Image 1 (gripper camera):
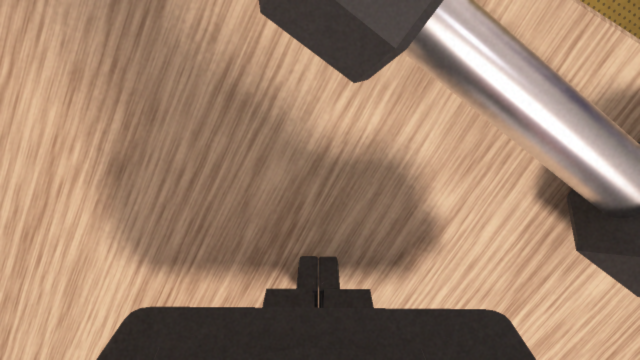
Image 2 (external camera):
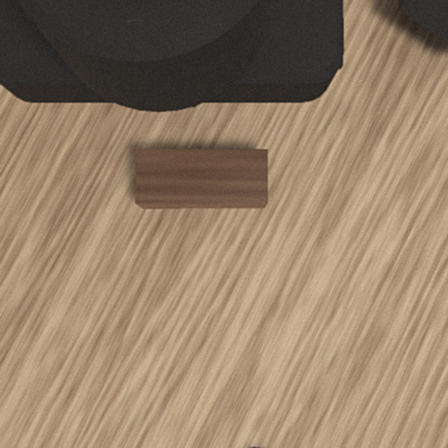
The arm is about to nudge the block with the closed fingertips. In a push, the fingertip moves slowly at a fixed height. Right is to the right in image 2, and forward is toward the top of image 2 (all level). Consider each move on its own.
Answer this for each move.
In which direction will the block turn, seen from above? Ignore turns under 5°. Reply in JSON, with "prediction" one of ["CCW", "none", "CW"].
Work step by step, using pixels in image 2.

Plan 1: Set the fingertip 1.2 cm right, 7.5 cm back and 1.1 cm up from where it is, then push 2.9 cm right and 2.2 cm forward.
Center of mass: [202, 180]
Path: [203, 241] to [270, 191]
Looking along the push, its line passes 2.3 cm right of the center of mass.
Pushing on the right turns it counterclockwise.
Answer: {"prediction": "CCW"}

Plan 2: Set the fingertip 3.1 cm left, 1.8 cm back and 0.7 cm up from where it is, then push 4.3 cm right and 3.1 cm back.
Center of mass: [202, 180]
Path: [110, 116] to [205, 184]
Looking along the push, its line passes 0.1 cm right of the center of mass.
The fingertip meets that side 54° from head-on, so it slides along it, and the force ends up right of the center of mass.
That turns it counterclockwise.
Answer: {"prediction": "CCW"}

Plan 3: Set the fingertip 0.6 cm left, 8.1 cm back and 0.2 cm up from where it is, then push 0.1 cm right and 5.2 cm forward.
Center of mass: [202, 180]
Path: [164, 256] to [166, 143]
Looking along the push, its line passes 1.7 cm left of the center of mass.
Pushing on the left turns it clockwise.
Answer: {"prediction": "CW"}

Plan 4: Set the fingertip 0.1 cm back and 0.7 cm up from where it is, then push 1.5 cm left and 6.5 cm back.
Center of mass: [202, 180]
Path: [178, 79] to [143, 221]
Looking along the push, its line passes 2.1 cm right of the center of mass.
Pushing on the right turns it counterclockwise.
Answer: {"prediction": "CCW"}
